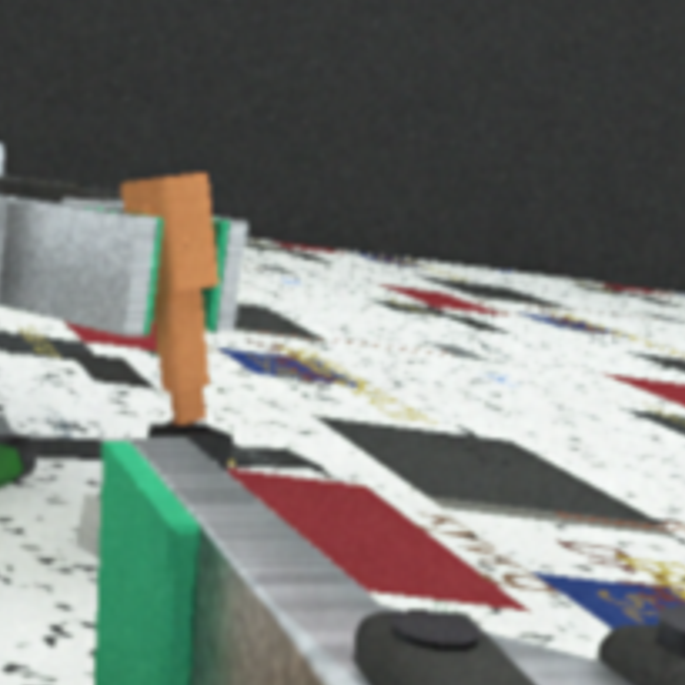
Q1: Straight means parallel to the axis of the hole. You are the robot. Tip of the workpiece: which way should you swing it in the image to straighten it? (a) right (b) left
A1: b

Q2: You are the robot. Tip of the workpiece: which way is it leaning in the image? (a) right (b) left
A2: a

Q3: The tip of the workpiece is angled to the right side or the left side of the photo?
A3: It is angled to the right side.
